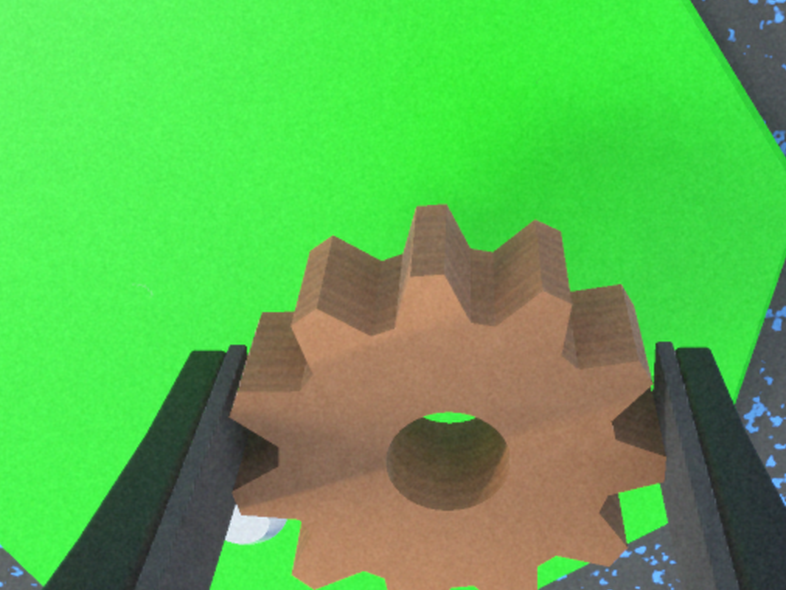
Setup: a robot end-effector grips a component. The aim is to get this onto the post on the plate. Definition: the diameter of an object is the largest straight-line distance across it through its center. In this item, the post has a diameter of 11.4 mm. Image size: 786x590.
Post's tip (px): [240, 520]
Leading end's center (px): [450, 377]
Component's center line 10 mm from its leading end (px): [449, 442]
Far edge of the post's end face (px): [236, 543]
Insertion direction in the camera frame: [-0.01, -0.34, 0.94]
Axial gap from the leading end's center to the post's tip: 11.0 mm
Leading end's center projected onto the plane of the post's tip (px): [453, 320]
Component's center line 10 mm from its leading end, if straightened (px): [447, 439]
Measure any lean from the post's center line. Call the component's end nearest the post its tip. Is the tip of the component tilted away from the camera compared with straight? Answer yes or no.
no
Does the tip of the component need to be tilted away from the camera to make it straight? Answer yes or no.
yes
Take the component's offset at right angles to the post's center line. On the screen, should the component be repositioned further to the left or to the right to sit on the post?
It should be repositioned further to the left.
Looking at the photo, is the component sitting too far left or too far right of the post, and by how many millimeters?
Too far right, 20.7 mm
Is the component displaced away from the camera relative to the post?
No
